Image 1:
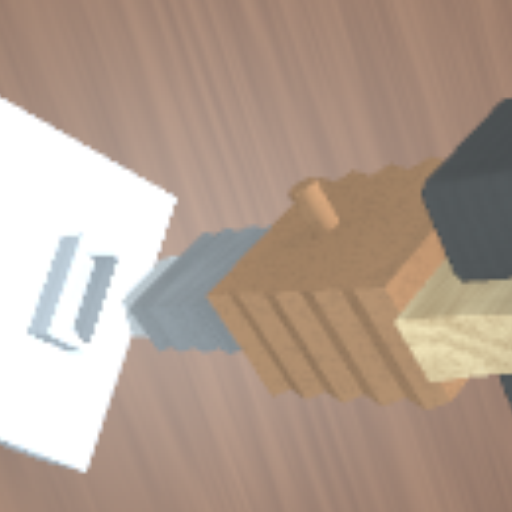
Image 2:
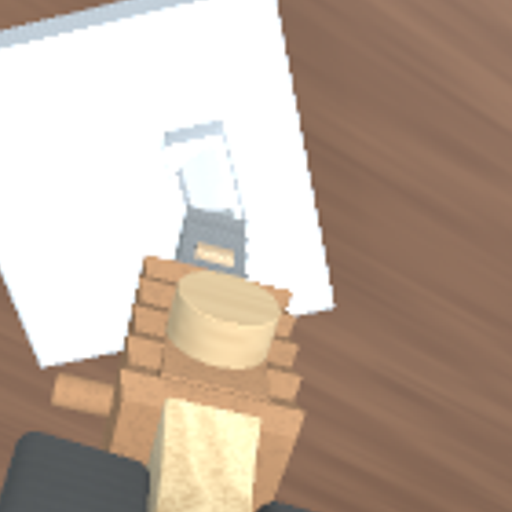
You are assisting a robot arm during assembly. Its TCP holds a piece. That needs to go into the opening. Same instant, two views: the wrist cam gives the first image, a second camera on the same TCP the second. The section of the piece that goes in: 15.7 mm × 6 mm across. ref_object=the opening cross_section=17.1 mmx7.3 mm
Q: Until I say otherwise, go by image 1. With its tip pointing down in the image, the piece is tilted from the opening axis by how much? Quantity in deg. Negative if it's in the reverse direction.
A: 0.7
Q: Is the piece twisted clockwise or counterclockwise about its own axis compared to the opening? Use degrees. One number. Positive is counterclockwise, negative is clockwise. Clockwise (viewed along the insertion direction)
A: -28.3
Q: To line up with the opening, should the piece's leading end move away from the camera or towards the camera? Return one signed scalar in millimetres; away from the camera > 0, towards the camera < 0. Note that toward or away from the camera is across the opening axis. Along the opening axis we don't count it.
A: 0.2
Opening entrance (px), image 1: [88, 293]
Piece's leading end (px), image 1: [152, 292]
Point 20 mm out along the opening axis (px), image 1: [155, 291]
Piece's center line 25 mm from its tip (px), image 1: [256, 286]
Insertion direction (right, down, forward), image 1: [-0.49, 0.00, 0.87]
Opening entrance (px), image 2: [206, 200]
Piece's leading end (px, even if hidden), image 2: [202, 251]
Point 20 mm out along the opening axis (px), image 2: [202, 252]
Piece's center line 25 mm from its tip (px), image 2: [195, 335]
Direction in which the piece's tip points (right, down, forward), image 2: [-0.01, -0.58, 0.81]
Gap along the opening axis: 19.3 mm
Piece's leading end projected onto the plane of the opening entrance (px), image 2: [205, 201]
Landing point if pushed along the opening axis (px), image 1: [88, 293]
